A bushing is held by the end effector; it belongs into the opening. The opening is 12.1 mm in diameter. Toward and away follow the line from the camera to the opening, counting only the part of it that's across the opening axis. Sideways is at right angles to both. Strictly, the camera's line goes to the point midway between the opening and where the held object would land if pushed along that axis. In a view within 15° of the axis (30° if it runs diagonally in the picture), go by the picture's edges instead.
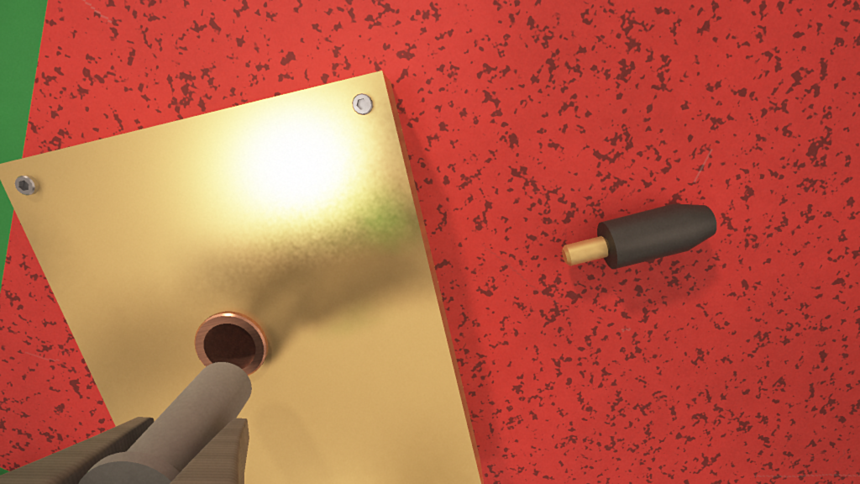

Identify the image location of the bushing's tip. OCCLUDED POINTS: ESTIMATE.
x=224, y=386
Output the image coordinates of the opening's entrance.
x=229, y=347
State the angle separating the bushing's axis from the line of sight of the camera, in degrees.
38 degrees
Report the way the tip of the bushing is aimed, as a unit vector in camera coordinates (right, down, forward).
[-0.02, -0.25, 0.97]
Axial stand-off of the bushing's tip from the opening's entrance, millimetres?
8.3 mm
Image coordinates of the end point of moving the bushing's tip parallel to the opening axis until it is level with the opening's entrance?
x=240, y=367
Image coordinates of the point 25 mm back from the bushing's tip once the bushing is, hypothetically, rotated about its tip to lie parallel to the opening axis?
x=155, y=470
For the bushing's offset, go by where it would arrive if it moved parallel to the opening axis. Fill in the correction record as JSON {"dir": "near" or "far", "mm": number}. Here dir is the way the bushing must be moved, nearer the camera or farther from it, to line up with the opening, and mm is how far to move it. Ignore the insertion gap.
{"dir": "near", "mm": 2.4}
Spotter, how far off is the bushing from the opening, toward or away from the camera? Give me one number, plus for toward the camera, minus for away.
-2.4 mm
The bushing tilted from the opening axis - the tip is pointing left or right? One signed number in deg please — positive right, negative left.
-1
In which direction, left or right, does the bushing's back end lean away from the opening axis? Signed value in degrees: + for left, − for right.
-1
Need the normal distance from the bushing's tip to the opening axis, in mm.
5.4 mm
